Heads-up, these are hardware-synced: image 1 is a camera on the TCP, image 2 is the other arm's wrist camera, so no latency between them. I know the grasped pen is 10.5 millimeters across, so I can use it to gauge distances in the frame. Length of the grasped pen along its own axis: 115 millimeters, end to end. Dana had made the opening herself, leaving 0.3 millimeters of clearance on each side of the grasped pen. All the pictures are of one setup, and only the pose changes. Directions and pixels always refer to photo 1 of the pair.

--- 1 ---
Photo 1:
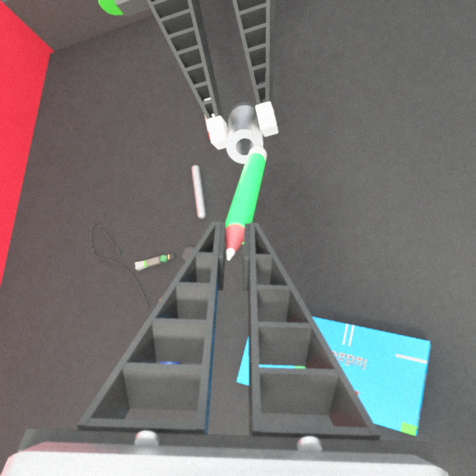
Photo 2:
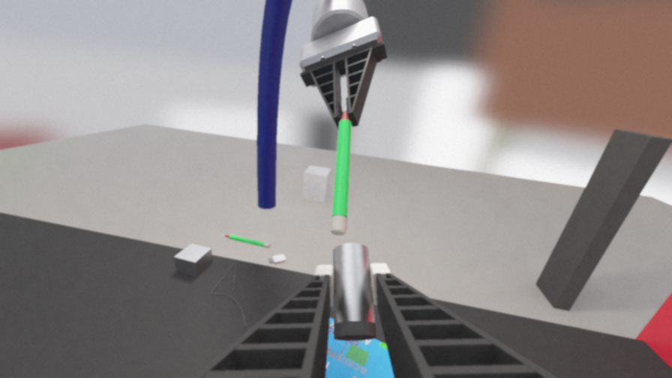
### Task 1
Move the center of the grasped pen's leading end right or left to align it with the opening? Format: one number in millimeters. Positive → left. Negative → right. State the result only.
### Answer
7.5
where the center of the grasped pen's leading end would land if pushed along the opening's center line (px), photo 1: [257, 145]
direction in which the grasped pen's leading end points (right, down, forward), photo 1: [0.14, -0.48, 0.86]

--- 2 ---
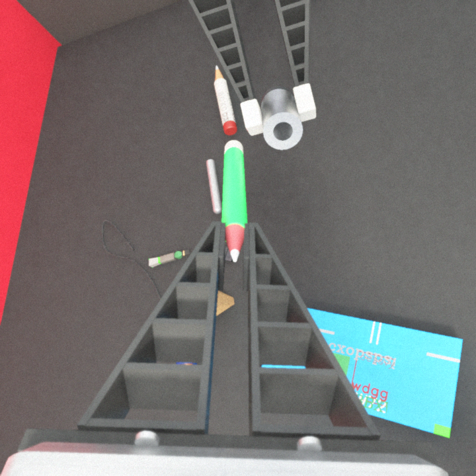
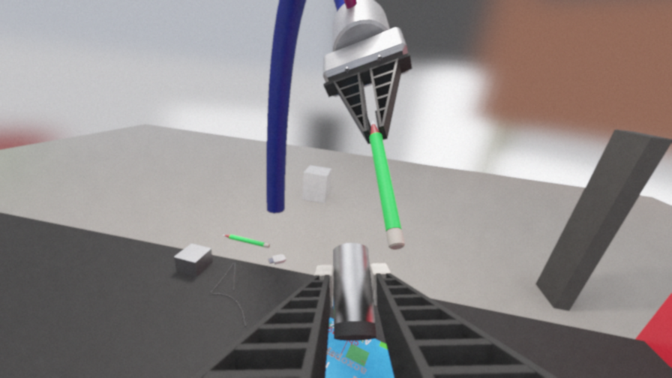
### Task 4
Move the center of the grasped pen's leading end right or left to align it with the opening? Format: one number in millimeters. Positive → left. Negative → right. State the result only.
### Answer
-28.5
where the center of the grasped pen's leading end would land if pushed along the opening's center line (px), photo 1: [233, 147]
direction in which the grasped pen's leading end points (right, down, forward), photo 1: [0.00, -0.52, 0.85]
